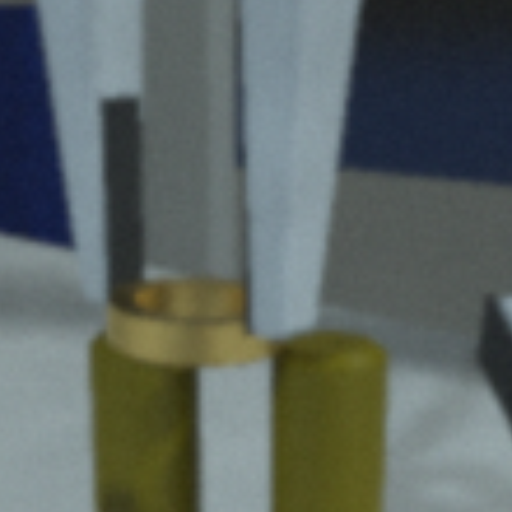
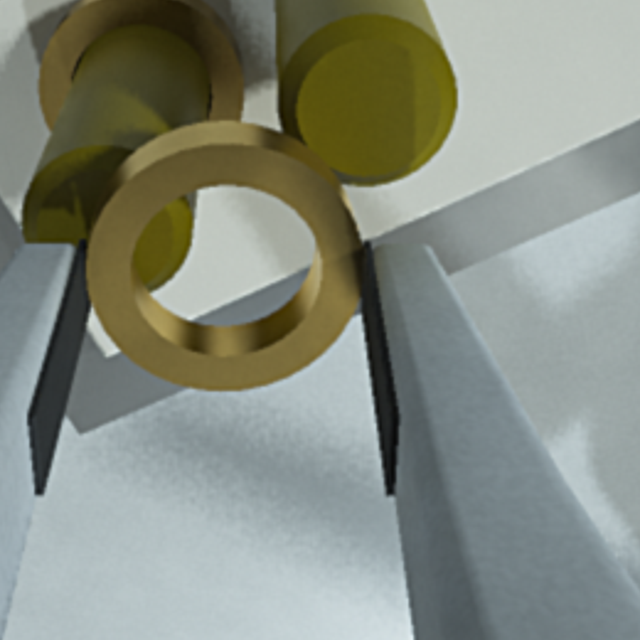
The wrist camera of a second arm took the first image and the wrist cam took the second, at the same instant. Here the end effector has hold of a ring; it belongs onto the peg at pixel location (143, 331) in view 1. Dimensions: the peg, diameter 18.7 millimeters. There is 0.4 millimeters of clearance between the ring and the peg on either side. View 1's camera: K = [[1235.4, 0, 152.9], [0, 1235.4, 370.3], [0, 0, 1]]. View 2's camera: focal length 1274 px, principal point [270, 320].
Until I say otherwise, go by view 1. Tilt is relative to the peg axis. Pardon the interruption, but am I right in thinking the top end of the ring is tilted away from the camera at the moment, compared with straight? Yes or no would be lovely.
No

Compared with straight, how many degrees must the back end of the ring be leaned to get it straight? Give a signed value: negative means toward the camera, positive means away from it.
+3°

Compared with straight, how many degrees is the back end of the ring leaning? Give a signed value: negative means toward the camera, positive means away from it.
-3°

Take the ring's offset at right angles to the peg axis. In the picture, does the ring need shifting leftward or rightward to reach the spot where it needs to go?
It needs shifting leftward.

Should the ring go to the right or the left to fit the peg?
It should go to the left.

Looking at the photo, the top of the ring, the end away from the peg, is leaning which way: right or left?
right

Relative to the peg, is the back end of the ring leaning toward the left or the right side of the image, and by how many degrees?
Toward the right side, 2 degrees

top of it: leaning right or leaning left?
right

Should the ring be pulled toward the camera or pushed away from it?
pushed
